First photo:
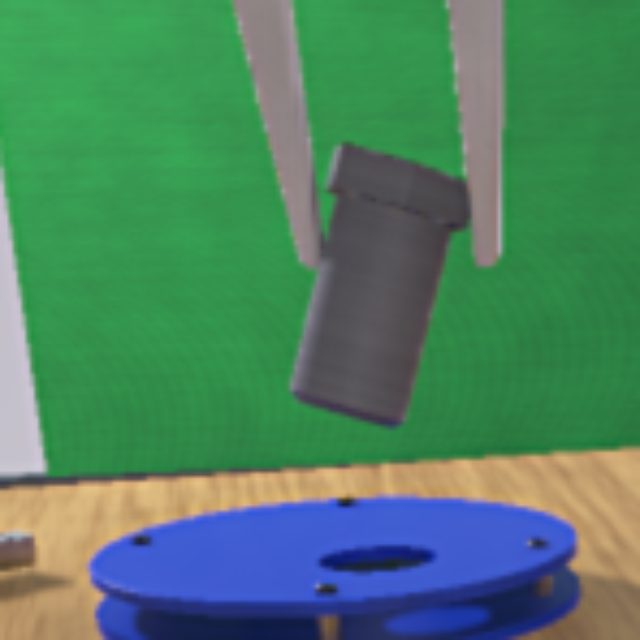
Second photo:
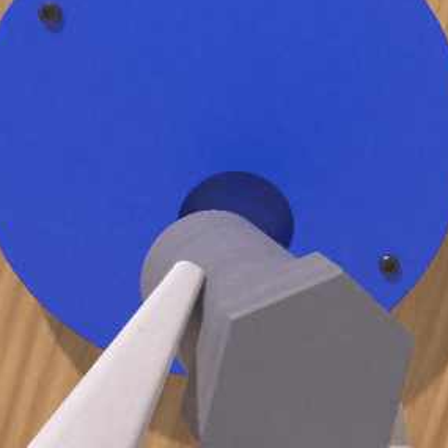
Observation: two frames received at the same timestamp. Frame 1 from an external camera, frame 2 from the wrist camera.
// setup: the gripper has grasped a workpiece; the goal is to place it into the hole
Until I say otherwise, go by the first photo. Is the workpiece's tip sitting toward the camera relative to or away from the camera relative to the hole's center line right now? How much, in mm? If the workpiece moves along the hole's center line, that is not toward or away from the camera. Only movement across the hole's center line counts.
toward, 0.7 mm
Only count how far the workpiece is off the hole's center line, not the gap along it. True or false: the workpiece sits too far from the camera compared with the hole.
False
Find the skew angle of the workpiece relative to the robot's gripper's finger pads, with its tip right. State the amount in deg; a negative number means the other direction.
-16
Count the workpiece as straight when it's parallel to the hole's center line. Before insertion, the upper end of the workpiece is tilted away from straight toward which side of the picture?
Right
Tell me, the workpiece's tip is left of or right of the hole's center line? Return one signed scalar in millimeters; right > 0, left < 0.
-3.8
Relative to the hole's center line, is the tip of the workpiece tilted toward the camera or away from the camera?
toward
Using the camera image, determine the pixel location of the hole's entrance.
[377, 558]
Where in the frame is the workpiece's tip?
[345, 414]
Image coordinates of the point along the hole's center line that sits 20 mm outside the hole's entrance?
[369, 464]
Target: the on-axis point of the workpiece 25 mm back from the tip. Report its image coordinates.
[374, 295]
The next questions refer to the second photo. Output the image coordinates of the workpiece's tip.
[204, 272]
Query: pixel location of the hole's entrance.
[235, 228]
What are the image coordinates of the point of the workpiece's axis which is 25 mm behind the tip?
[248, 319]
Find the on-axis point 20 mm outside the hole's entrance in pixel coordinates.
[230, 257]
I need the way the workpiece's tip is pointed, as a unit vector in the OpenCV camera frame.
[-0.43, -0.09, 0.90]
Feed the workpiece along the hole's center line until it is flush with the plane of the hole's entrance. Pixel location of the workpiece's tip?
[217, 225]
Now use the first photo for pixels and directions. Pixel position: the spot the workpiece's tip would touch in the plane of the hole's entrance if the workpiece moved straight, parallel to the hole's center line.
[359, 560]
